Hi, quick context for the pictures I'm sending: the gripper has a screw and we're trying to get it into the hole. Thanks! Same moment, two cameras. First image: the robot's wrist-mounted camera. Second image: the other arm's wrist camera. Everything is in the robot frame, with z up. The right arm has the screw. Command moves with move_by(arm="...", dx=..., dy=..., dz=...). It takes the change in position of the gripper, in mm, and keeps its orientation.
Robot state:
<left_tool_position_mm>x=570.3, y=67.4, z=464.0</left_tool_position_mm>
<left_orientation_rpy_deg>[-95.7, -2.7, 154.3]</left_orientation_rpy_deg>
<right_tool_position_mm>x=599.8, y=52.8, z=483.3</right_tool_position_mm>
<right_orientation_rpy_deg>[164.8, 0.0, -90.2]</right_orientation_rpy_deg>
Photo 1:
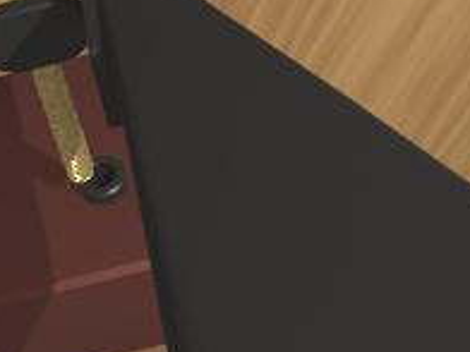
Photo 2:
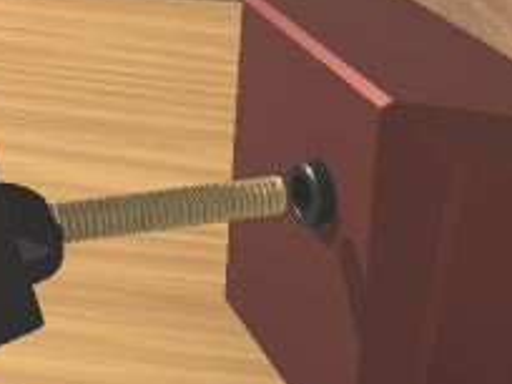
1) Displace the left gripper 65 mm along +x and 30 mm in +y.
move_by(arm="left", dx=65.0, dy=30.0, dz=0.0)
